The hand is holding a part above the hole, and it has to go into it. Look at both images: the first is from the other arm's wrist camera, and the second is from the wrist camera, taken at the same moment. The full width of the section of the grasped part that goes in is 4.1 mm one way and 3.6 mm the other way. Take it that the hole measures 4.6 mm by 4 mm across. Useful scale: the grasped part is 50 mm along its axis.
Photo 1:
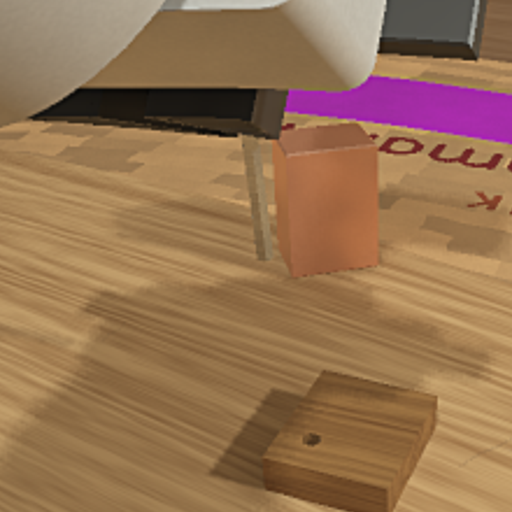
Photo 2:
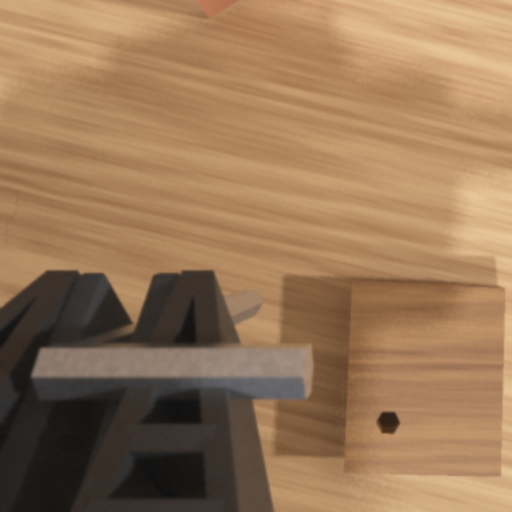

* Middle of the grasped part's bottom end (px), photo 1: (265, 258)
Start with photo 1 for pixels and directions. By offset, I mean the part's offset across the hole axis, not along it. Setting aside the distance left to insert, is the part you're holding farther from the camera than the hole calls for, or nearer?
Farther
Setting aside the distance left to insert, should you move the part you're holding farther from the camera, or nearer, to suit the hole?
Nearer
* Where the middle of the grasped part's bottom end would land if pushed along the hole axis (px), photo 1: (273, 363)
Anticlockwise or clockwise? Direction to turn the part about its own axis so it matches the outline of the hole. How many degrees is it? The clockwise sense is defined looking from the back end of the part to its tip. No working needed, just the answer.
Clockwise, 2 deg
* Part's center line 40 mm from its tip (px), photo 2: (124, 352)
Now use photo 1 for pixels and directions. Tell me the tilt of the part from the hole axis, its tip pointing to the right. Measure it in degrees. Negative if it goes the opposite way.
+3
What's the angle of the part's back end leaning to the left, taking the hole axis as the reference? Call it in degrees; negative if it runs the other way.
+3
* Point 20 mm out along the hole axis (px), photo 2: (385, 454)
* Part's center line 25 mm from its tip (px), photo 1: (252, 157)
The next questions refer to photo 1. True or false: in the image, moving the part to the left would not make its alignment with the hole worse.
False
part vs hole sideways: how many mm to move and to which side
7.8 mm, right
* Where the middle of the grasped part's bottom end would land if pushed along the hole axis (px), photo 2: (284, 290)
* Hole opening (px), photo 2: (388, 422)
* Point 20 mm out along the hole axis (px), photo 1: (308, 364)
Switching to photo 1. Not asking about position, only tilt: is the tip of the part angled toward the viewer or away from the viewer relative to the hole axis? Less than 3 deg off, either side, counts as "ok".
ok
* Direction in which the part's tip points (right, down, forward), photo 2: [0.00, 0.06, 1.00]
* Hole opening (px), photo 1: (311, 439)
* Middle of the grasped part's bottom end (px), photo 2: (249, 302)
